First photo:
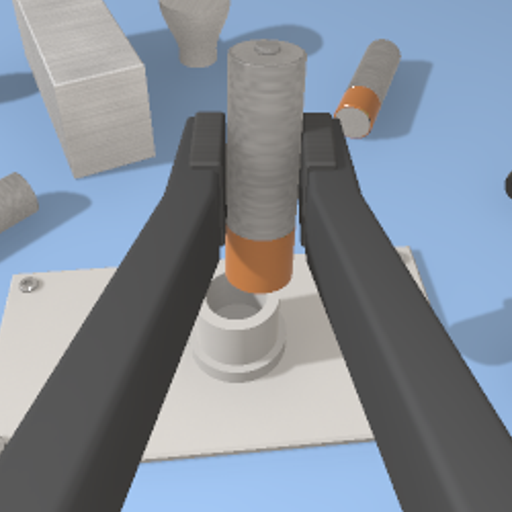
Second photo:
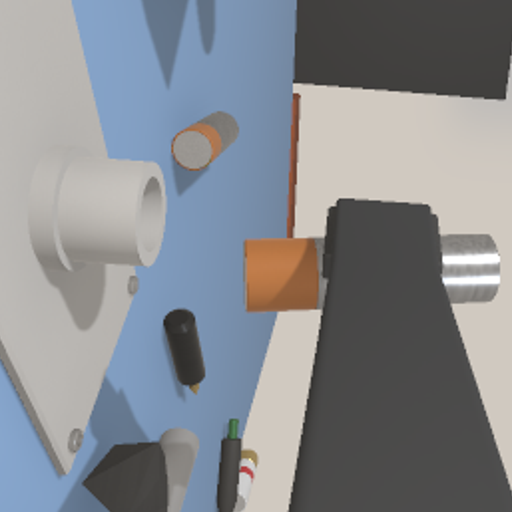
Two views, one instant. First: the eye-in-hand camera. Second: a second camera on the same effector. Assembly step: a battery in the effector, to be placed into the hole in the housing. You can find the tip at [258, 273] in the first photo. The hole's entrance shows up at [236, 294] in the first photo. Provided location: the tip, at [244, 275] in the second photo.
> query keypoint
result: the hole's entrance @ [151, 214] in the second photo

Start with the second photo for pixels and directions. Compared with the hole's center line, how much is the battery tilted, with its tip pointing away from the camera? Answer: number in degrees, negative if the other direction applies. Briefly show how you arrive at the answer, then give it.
If it were straight, the battery would be seen about 82° from end-on
It's seen about 91° from end-on
Its back end leans 91 - 82 = 9° away from the camera, so its tip points towards the camera
Answer: -9

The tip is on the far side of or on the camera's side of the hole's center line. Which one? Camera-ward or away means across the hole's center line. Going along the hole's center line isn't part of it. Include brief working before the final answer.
The second photo: tip at [244, 275], hole at [151, 214]
The first photo: tip at [258, 273], hole at [236, 294]
Let g be the gap along the axis, d the offset away from the second photo's camera, and s the offset downward in the second photo
s ≈ 10.8 mm
In the second photo it looks 17.5 mm out along the axis: 0.96 g + 0.27 d - 0.01 s = 17.5
In the first photo it looks 4.9 mm across the axis (right is positive): 0.67 d + 0.74 s = 4.9
Solving: g = 19.6 mm, d = -4.6 mm
Answer: camera's side

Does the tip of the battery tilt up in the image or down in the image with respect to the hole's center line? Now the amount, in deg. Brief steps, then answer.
Tip at [244, 275]
50 mm back along its center line: [488, 267]
If it were straight, that would be at [500, 292]
The difference has a component of 23.3 px up in the image
At about 4.92 px/mm, that's 23.3 / 4.92 = 4.7 mm
Its back end leans asin(4.7 / 50) = 5° that way, so its tip points down in the image
Answer: down, 5°
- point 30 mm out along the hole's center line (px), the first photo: [233, 204]
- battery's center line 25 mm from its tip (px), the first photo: [262, 171]
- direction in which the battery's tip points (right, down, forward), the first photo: [-0.03, 0.89, 0.46]
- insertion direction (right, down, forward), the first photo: [0.00, 0.78, 0.62]
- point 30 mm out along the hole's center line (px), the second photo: [303, 225]
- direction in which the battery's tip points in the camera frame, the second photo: [-0.98, 0.03, -0.22]
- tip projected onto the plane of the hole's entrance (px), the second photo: [141, 269]
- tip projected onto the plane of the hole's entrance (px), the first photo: [258, 329]

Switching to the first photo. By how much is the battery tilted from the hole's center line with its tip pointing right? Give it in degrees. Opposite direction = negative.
-2

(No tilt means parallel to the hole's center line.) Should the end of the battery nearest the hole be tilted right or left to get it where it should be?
right
